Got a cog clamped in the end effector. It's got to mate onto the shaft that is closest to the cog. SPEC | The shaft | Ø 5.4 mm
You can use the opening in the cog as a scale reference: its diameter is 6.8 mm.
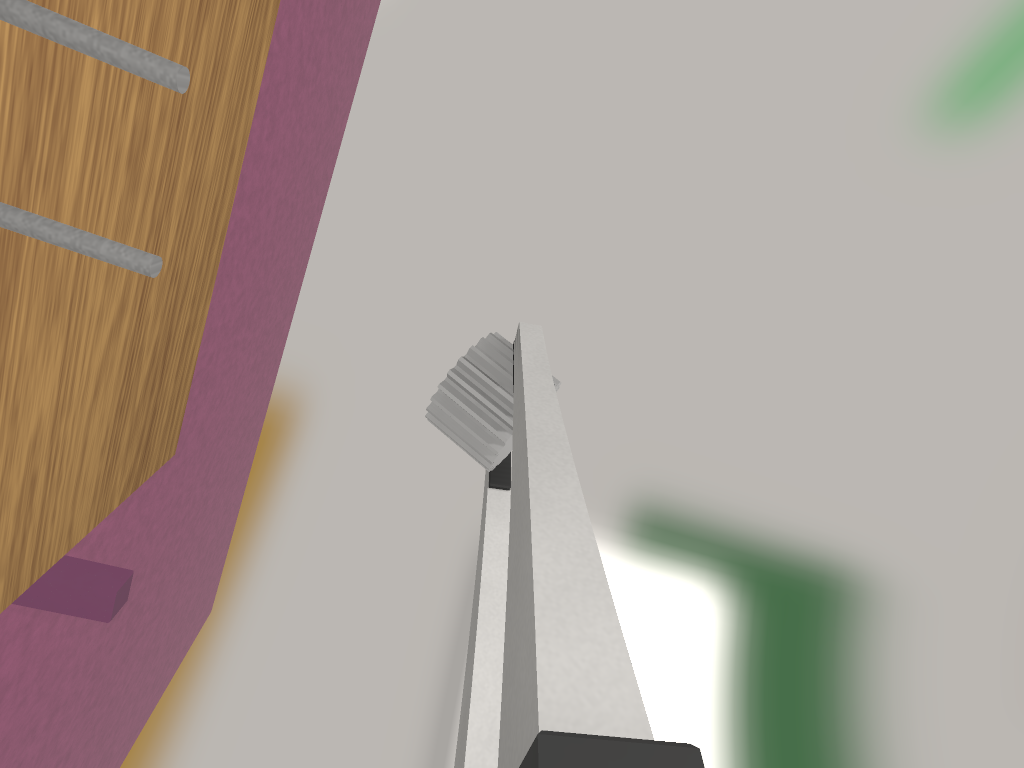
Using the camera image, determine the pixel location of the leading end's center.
(463, 376)
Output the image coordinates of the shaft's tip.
(156, 267)
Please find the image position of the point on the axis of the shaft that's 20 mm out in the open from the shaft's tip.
(241, 296)
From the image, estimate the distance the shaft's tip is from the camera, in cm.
15.7 cm
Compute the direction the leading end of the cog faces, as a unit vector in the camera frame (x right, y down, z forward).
[-0.77, -0.61, 0.17]
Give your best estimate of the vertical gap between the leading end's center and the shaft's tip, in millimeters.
80 mm
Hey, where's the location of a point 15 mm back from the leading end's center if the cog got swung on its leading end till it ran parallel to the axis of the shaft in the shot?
(513, 393)
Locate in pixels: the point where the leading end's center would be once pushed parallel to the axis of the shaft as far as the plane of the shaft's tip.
(159, 274)
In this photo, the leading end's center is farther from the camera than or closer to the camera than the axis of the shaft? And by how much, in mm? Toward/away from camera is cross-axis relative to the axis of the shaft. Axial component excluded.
farther, 3 mm
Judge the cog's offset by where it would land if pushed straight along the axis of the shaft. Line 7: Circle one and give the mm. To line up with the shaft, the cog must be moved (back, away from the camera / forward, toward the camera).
Forward, toward the camera, 3 mm
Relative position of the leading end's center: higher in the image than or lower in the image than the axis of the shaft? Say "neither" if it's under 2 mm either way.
neither
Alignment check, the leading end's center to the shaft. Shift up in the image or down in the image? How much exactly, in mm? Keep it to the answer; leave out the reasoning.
up, 1 mm
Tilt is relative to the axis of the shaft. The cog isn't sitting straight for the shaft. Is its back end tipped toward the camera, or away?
Toward
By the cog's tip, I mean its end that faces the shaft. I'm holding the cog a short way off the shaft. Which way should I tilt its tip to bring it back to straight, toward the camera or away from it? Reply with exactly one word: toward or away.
toward
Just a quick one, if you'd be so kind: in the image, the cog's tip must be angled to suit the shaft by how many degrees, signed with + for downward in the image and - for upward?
+20°
